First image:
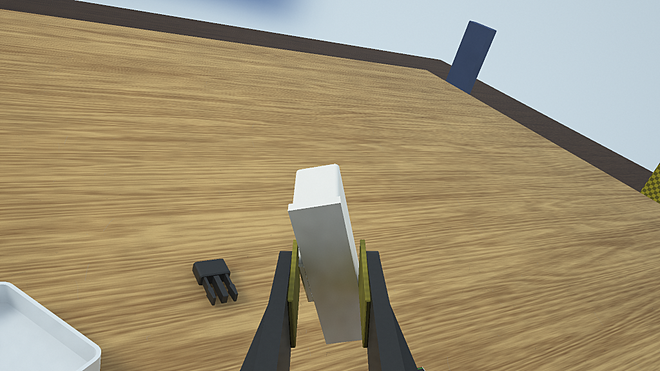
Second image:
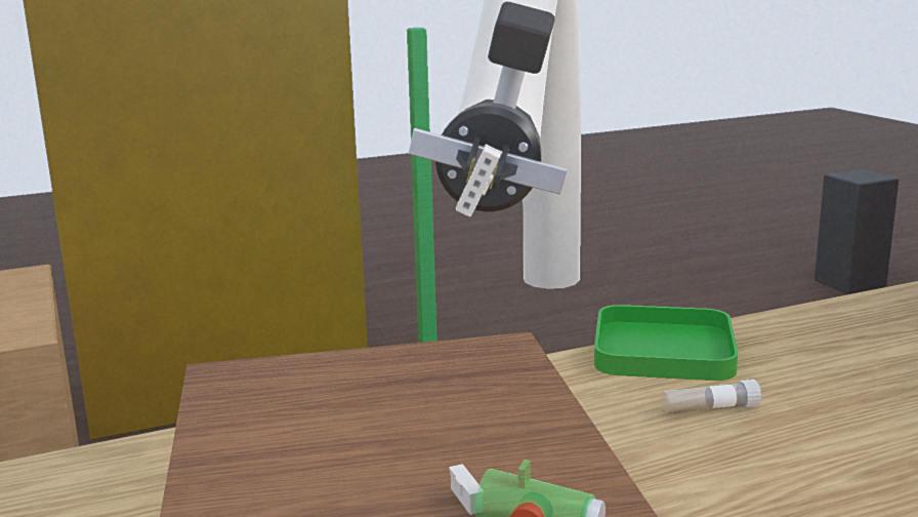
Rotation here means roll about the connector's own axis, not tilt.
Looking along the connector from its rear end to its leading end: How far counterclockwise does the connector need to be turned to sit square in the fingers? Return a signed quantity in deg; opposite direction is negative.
-11

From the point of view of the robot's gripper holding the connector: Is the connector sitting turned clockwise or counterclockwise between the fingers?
Counterclockwise

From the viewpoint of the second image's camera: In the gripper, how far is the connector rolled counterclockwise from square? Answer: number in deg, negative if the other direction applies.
-11

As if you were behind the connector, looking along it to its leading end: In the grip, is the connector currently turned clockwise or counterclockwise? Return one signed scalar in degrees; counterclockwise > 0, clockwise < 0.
11
